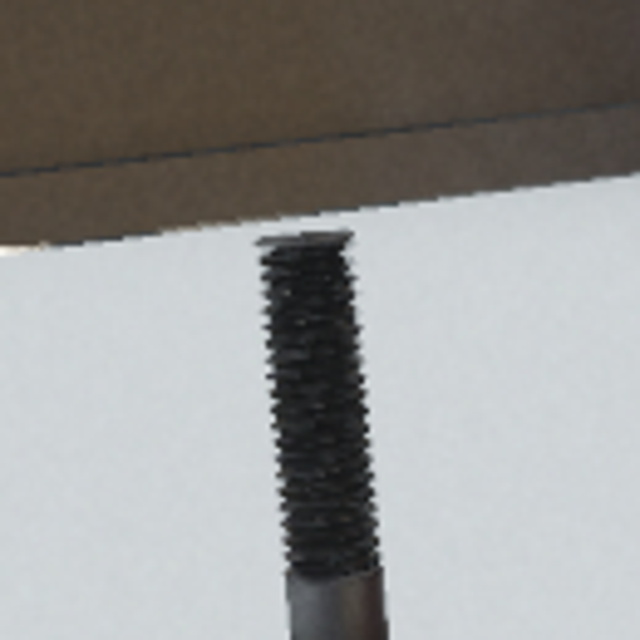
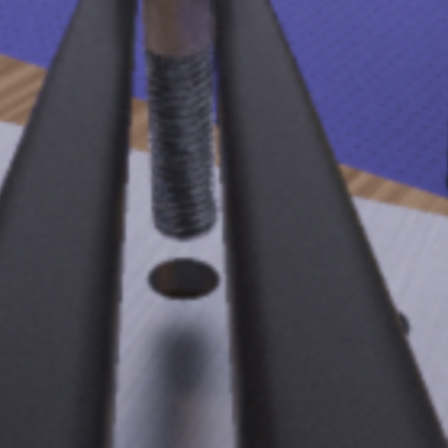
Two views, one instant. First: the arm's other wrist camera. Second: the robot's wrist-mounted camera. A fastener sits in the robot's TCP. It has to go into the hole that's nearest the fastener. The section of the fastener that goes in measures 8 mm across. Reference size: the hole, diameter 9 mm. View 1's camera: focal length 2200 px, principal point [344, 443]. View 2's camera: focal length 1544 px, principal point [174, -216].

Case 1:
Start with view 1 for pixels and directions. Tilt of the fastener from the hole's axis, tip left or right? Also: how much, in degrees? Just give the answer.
2° left

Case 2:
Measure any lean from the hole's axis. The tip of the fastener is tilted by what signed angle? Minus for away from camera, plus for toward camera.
-8°

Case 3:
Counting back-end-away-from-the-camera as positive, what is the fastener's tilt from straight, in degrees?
-8 degrees
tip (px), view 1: [304, 234]
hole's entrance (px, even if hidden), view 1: [300, 132]
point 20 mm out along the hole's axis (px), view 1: [314, 389]
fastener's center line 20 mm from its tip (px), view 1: [326, 492]
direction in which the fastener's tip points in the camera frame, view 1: [-0.09, -0.98, -0.15]
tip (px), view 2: [185, 221]
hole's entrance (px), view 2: [183, 278]
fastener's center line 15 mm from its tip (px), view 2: [180, 118]
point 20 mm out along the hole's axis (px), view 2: [184, 132]
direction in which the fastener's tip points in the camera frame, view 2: [0.04, 0.92, 0.40]
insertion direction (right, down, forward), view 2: [0.00, 0.96, 0.27]
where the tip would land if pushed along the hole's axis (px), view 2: [184, 277]
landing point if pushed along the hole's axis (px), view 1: [298, 132]

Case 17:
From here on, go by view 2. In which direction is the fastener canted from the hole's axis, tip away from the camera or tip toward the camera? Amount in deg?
8° away

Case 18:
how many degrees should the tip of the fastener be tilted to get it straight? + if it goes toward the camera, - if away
+8°
